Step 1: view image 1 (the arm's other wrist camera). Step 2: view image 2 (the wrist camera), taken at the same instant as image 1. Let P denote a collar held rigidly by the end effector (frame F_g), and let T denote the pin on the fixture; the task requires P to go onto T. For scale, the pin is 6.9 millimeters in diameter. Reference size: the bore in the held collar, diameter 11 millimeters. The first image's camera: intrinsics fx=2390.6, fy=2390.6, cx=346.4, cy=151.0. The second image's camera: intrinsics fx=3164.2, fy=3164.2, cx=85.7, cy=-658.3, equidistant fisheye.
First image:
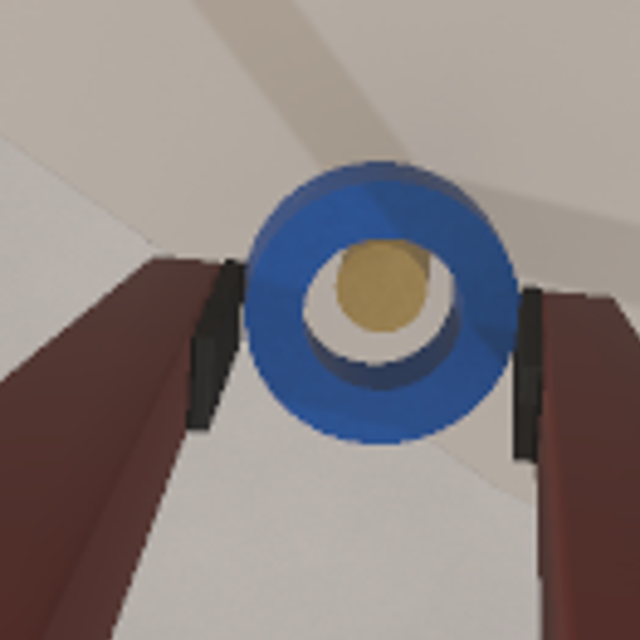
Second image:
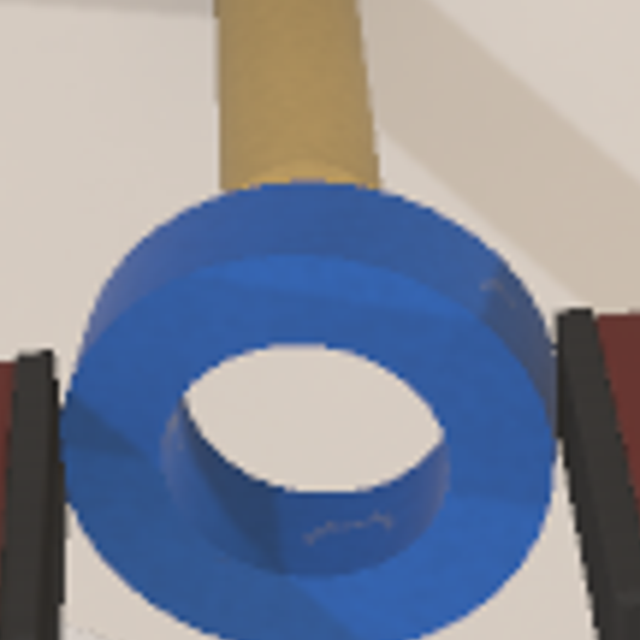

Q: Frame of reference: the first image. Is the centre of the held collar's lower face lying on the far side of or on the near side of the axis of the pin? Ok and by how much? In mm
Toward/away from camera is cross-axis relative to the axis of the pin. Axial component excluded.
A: 2.2 mm to the near side
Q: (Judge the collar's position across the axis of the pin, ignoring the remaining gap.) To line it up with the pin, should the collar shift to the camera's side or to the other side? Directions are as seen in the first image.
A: the other side
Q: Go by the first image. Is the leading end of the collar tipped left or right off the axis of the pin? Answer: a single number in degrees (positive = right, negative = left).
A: -8
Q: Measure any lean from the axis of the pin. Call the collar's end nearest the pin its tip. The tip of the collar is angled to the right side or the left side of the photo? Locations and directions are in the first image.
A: It is angled to the left side.
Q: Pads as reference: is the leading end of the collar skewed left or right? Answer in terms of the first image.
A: Left
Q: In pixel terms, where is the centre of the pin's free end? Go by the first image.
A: [381, 288]
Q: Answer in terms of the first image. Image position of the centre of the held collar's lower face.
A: [376, 289]
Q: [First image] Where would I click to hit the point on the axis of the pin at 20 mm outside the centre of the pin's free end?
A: [366, 371]
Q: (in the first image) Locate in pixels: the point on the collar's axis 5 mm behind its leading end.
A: [382, 311]
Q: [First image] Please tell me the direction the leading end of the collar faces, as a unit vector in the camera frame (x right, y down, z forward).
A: [-0.07, -0.24, 0.97]
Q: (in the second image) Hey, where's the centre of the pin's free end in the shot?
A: [304, 233]
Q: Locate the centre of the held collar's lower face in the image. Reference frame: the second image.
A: [319, 382]
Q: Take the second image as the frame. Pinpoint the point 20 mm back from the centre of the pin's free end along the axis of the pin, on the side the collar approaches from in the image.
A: [326, 512]
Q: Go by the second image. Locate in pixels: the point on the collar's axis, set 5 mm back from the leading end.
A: [307, 452]
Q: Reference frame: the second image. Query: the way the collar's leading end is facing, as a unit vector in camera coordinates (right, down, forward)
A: [0.16, -0.25, 0.95]
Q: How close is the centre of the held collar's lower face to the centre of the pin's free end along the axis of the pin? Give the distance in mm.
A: 8.0 mm
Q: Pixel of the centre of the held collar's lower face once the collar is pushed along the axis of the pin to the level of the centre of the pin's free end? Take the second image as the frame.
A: [311, 277]
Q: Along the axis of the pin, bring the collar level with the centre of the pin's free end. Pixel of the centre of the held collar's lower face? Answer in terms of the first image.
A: [382, 260]
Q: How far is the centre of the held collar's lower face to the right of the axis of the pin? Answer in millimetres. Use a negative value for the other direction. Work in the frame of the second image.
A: +0.1
